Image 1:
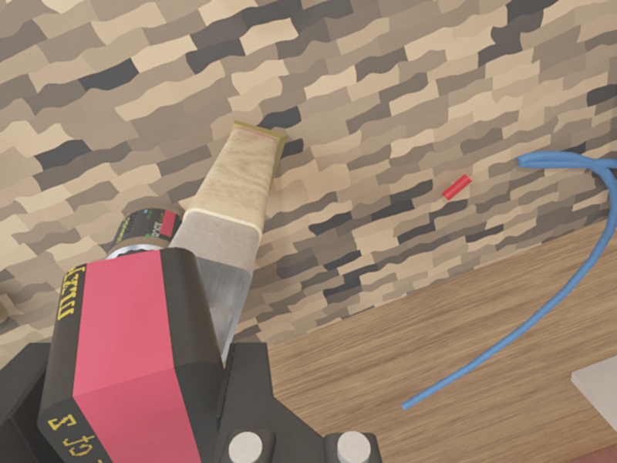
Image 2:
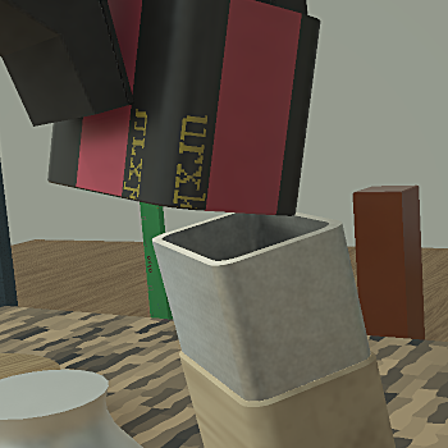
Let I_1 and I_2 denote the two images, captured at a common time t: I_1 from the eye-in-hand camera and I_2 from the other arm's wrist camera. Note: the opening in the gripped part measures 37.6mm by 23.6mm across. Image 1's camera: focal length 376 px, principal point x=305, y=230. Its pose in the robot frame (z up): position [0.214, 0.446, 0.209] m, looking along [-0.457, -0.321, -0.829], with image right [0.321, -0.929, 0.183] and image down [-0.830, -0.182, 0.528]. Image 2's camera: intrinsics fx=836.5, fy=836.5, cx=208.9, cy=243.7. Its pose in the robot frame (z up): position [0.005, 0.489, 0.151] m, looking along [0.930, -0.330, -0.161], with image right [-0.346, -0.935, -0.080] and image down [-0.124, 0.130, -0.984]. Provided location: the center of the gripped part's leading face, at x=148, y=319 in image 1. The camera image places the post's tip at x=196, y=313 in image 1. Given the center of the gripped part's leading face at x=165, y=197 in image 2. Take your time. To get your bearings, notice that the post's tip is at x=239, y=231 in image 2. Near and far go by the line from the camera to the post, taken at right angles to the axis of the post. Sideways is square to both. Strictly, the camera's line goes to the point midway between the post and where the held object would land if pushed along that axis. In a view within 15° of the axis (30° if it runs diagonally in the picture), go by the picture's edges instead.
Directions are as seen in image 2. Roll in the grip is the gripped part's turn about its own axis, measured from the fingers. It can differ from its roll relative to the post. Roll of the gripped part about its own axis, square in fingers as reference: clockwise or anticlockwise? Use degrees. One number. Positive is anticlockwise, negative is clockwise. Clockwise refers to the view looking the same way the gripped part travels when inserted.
-1
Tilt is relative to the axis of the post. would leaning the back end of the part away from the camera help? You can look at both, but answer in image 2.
no
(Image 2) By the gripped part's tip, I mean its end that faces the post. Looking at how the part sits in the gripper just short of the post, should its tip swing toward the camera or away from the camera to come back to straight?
Its tip should swing 6° away from the camera.
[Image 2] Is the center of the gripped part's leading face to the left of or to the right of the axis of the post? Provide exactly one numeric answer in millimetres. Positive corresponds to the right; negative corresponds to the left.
-11
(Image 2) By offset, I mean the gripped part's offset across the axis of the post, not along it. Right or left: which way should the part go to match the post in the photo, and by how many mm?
Right, 11 mm
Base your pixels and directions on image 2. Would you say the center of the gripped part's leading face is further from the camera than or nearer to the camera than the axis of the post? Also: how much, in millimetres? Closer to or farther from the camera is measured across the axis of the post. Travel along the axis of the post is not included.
0 mm
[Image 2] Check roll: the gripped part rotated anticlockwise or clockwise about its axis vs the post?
anticlockwise
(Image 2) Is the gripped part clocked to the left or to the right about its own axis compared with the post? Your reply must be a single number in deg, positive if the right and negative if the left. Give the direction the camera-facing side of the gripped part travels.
+18
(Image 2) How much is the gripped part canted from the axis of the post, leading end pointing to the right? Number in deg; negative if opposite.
-21
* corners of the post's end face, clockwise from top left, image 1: x=164, y=247, x=254, y=271, x=223, y=367, x=145, y=350
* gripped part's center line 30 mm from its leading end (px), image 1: x=157, y=438
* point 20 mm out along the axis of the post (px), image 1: x=176, y=373
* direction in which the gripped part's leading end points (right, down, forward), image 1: [-0.36, -0.57, 0.74]
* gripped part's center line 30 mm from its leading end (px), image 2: x=186, y=18
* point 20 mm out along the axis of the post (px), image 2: x=211, y=118
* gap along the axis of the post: 9 mm
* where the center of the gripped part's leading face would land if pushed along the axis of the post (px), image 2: x=179, y=247
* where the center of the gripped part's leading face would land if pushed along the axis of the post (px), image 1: x=160, y=296
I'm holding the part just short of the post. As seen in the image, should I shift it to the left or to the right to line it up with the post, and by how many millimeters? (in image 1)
To the right, 11 mm
